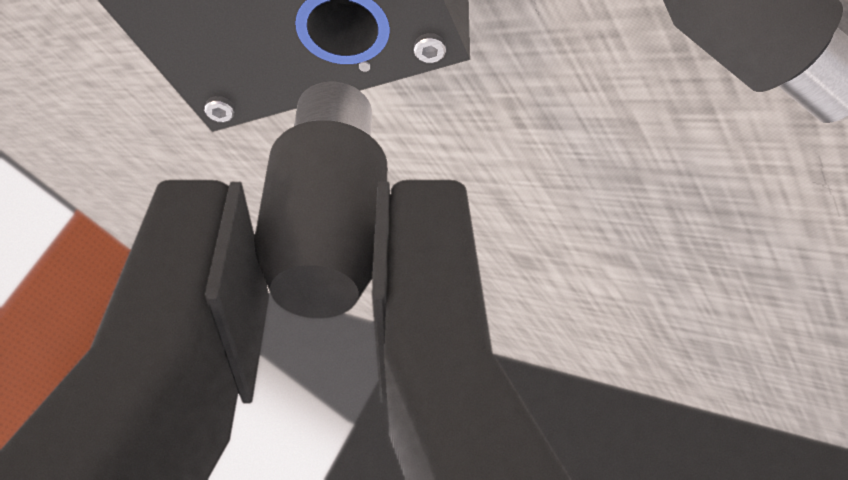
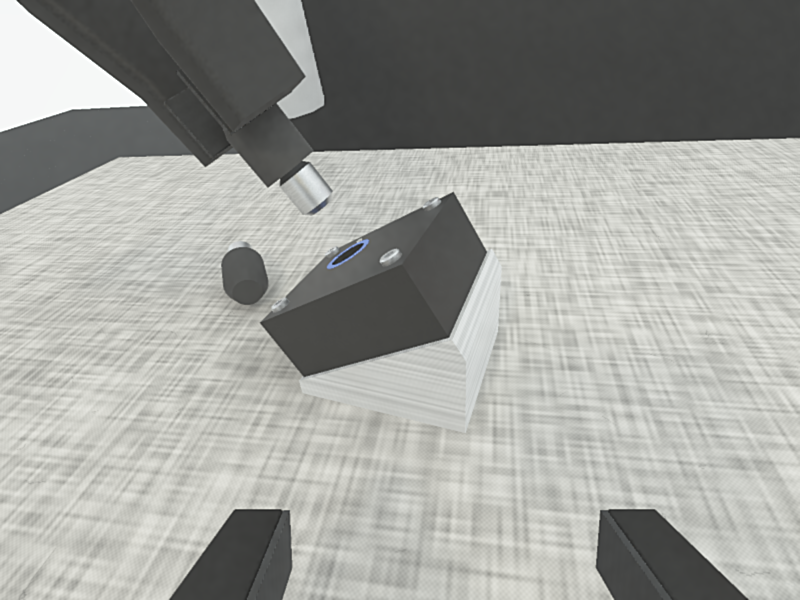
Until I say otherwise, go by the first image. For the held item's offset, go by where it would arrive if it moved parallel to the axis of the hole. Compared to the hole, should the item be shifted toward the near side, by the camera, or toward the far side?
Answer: Toward the near side, 2 mm.
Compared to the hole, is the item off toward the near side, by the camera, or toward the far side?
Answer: Toward the far side, 2 mm.
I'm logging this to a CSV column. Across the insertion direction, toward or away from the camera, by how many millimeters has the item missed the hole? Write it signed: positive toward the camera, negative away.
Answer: -2
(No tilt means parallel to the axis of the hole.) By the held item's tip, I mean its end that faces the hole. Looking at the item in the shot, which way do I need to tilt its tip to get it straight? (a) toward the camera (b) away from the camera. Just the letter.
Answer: a
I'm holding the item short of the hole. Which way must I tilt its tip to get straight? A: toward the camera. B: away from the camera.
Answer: A
